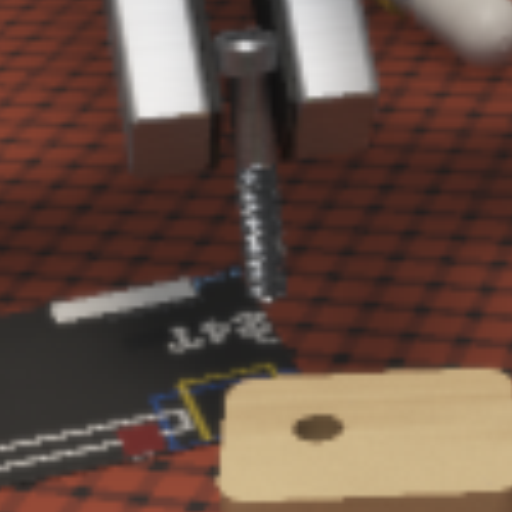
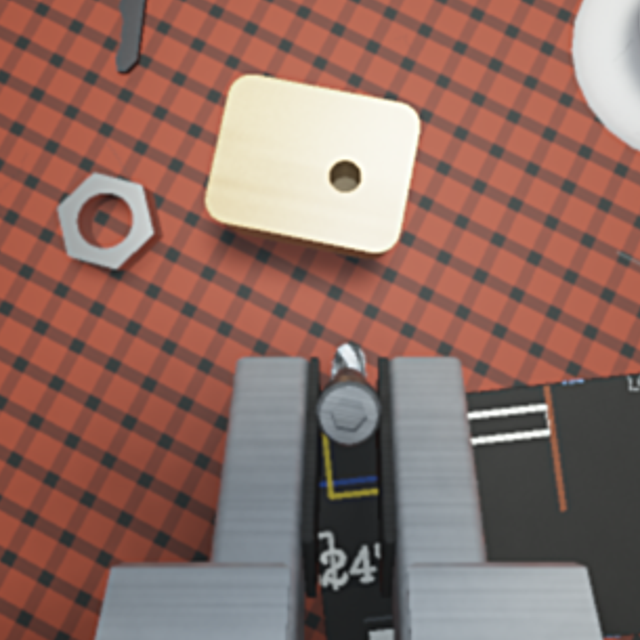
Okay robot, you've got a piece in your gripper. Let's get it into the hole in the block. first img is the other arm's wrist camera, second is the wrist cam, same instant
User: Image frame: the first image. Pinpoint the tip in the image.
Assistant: [267, 293]
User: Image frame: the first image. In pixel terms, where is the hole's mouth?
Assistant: [318, 428]
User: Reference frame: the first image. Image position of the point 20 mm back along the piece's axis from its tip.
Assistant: [255, 158]
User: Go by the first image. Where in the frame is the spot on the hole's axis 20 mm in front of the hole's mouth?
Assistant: [309, 291]
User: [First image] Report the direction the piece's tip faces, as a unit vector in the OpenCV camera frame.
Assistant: [0.08, 0.88, 0.47]
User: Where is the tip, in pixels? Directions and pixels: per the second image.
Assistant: [348, 359]
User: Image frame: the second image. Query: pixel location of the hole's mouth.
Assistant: [345, 176]
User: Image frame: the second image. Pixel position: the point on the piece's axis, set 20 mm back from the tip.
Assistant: [348, 385]
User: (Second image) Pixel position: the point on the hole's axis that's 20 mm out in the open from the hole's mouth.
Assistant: [345, 158]
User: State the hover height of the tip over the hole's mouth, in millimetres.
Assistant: 1.8
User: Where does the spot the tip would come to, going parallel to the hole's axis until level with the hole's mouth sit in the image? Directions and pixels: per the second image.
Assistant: [348, 358]
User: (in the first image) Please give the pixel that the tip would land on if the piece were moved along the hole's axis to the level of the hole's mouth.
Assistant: [268, 304]
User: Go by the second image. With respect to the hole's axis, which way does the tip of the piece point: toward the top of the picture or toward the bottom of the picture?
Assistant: Up
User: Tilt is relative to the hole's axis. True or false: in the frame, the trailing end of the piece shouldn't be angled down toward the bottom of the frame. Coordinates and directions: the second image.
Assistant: True
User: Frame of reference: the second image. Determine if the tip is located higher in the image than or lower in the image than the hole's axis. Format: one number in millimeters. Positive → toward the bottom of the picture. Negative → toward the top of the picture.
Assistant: 35.4
